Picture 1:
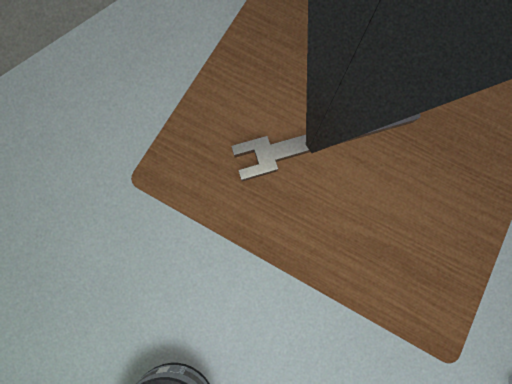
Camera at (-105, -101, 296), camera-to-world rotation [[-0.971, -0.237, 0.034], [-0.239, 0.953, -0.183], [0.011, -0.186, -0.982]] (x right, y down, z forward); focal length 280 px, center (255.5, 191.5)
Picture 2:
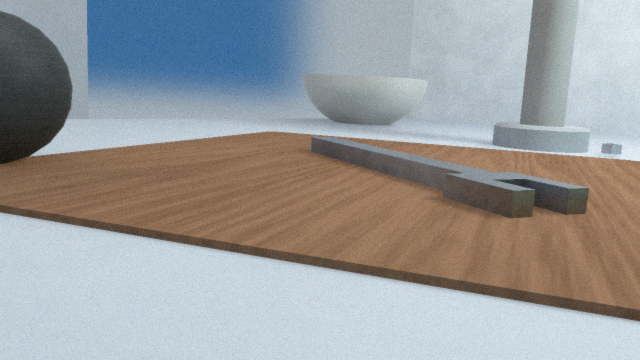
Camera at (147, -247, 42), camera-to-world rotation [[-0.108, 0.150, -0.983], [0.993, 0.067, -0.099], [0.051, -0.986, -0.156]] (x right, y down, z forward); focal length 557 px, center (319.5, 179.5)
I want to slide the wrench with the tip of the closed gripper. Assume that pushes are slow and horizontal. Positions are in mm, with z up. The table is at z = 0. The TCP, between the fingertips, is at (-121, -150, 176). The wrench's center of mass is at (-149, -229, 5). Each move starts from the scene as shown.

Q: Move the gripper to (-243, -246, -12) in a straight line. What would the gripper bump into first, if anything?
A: The table

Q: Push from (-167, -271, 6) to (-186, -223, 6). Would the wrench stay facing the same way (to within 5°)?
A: No.
